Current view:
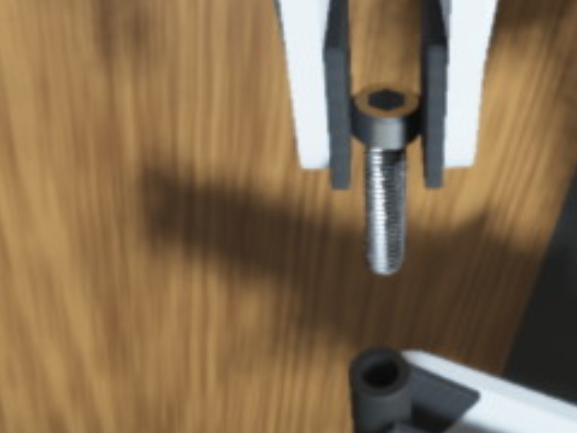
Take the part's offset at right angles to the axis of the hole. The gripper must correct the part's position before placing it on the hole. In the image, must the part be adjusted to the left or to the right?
To the left
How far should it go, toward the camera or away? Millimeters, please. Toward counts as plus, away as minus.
-1 mm
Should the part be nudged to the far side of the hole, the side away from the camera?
Yes
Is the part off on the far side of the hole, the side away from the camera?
No
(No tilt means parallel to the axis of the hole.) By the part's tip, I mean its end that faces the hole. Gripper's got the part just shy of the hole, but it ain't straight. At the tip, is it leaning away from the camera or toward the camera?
Toward
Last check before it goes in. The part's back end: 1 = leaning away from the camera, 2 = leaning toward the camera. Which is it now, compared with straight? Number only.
1
